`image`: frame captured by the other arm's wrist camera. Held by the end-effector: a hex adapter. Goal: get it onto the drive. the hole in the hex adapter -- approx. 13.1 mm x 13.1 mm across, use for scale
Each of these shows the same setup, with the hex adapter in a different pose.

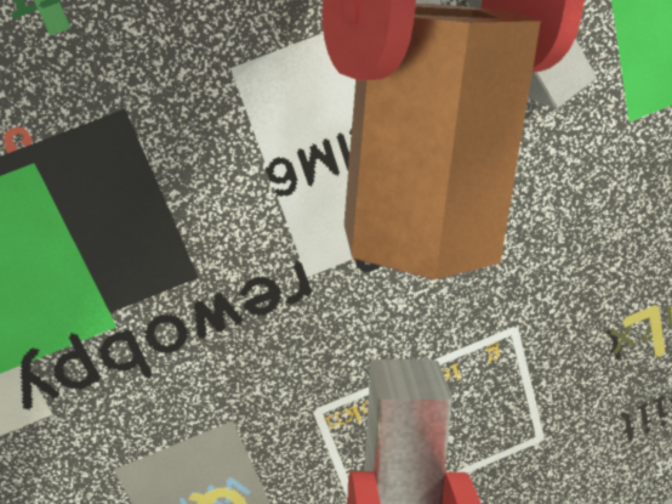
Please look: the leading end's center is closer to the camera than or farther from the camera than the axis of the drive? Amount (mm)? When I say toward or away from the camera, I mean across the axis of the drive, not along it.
4.0 mm farther
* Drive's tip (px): [409, 378]
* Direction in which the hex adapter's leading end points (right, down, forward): [-0.05, 0.94, 0.35]

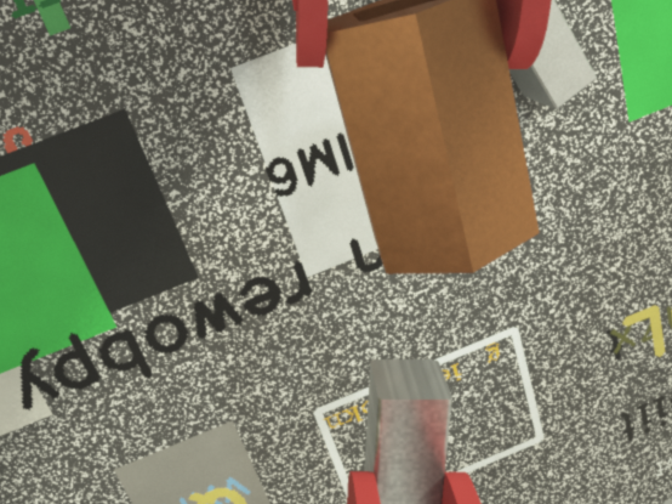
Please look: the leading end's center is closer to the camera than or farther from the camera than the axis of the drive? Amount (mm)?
1.2 mm farther
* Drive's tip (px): [409, 378]
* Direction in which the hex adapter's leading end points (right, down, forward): [0.28, 0.90, 0.32]

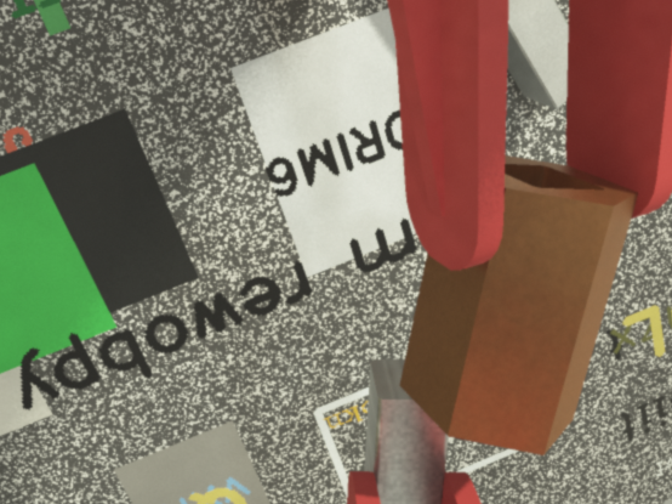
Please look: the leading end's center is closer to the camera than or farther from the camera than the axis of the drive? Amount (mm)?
7.2 mm closer
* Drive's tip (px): [409, 378]
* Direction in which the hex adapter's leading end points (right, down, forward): [-0.14, 0.95, 0.28]

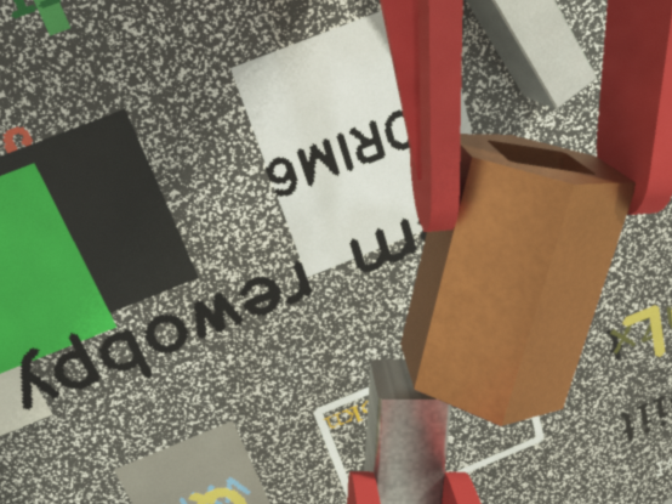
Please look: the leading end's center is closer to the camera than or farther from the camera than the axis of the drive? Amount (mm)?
2.7 mm closer
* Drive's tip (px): [409, 378]
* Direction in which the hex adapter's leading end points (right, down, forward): [-0.16, 0.93, 0.32]

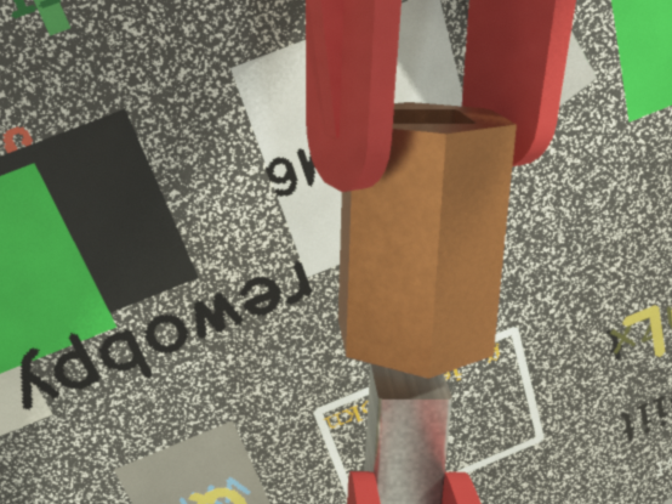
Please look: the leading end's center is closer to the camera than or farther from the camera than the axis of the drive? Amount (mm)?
0.0 mm
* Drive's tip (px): [409, 378]
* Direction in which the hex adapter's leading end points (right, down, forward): [0.00, 0.96, 0.29]

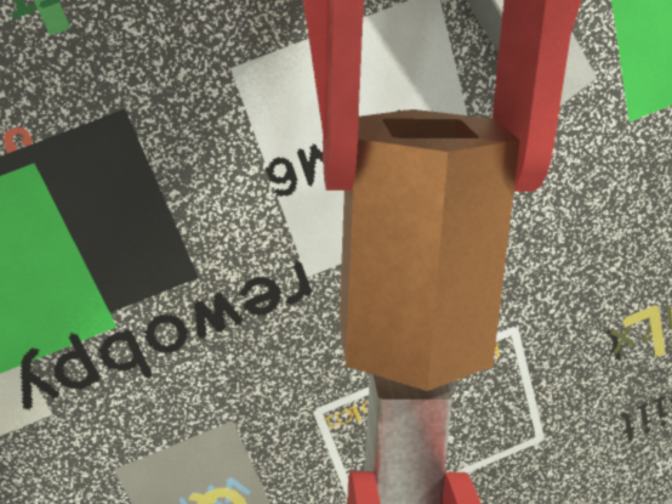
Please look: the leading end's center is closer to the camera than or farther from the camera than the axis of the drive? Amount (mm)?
0.0 mm
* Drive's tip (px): [409, 378]
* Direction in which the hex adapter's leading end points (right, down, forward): [-0.01, 0.94, 0.33]

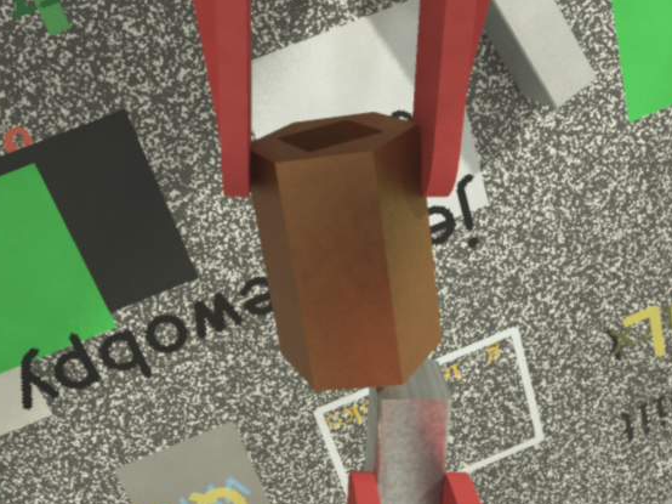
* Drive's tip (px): [409, 378]
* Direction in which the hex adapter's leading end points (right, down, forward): [0.16, 0.93, 0.32]

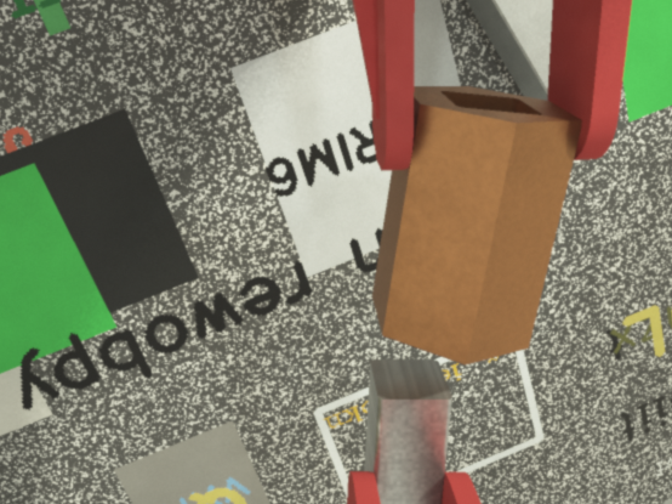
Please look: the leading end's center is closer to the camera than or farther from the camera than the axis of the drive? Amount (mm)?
2.2 mm farther
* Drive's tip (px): [409, 378]
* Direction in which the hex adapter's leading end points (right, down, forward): [-0.10, 0.94, 0.33]
